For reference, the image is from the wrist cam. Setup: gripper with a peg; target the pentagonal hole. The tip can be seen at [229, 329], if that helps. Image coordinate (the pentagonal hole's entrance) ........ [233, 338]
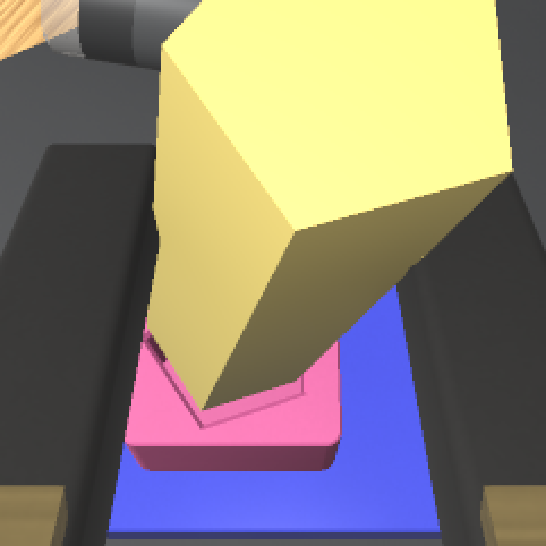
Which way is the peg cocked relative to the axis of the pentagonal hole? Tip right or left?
Left
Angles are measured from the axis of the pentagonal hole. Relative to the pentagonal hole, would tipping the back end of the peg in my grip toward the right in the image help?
No
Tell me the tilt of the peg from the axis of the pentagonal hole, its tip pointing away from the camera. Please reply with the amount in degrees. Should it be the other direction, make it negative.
7.4
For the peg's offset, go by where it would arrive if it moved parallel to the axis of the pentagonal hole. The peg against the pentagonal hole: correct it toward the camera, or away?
away
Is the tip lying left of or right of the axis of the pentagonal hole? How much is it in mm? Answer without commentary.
0 mm
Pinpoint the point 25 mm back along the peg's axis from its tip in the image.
[244, 296]
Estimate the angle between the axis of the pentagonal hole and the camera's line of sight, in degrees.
16.7
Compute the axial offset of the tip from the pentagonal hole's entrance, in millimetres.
13
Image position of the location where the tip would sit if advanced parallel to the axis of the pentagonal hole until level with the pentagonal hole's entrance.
[232, 350]
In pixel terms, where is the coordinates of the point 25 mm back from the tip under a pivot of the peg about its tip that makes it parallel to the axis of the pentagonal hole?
[223, 277]
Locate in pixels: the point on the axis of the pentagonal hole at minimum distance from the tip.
[230, 316]
